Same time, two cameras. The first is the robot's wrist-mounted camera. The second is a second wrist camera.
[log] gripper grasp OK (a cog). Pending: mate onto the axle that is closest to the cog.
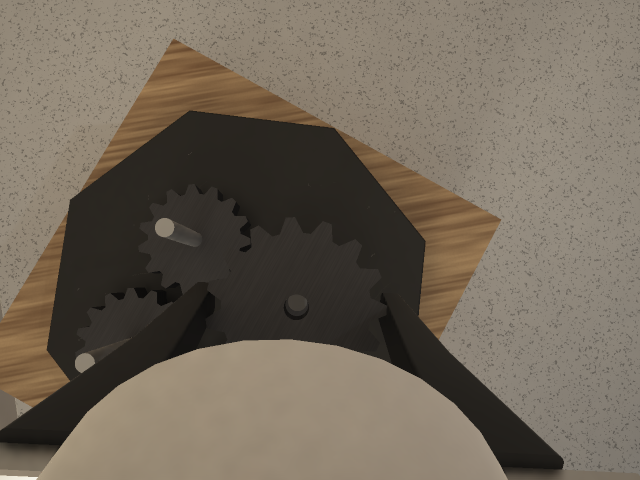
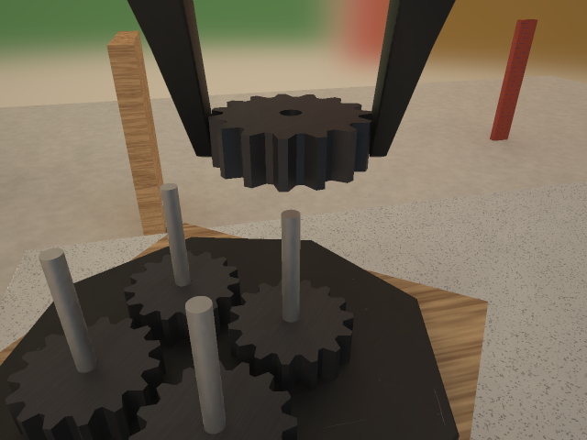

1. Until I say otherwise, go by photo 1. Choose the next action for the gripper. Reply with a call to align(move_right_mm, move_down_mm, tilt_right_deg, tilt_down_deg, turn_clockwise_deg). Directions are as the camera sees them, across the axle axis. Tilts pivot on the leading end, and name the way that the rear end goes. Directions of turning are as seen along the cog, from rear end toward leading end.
align(0.0, -0.1, 0, 0, 0)
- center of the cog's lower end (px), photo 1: (296, 304)
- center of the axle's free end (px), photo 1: (297, 301)
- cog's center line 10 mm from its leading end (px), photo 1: (296, 306)
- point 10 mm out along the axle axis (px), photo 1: (297, 302)
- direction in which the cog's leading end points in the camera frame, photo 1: [-0.03, 0.07, 1.00]
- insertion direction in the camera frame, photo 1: [-0.03, 0.08, 1.00]
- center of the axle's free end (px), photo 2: (290, 214)
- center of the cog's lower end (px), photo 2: (290, 159)
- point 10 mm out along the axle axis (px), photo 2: (290, 186)
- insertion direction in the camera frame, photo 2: [0.00, 0.87, 0.49]
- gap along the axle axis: 19.6 mm
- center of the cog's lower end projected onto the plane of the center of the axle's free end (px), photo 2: (290, 214)
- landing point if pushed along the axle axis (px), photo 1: (297, 301)
